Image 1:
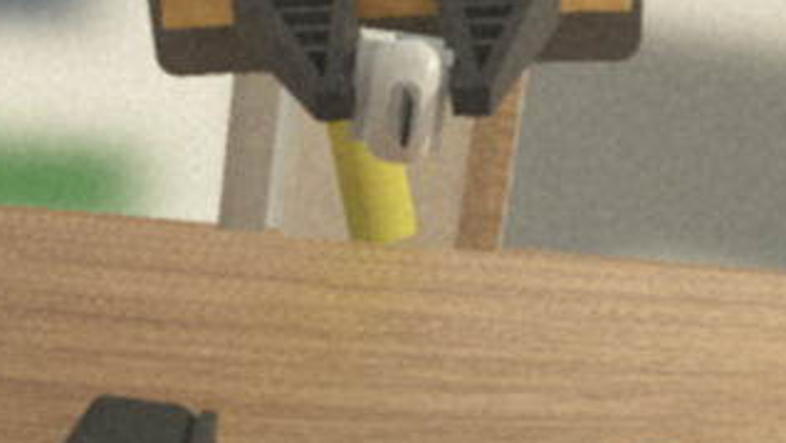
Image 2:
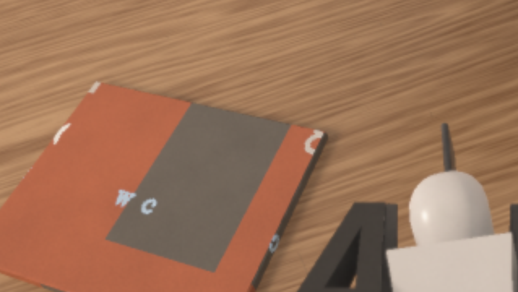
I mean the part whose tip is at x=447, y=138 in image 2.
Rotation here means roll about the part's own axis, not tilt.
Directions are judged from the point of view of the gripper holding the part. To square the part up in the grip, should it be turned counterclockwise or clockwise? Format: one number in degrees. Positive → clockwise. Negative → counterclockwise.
10

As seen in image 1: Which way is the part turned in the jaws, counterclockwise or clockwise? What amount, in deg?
clockwise, 10 degrees

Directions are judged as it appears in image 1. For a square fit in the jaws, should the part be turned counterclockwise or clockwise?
counterclockwise

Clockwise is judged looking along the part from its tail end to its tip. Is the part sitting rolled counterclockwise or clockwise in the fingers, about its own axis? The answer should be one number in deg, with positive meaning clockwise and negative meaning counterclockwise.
-10
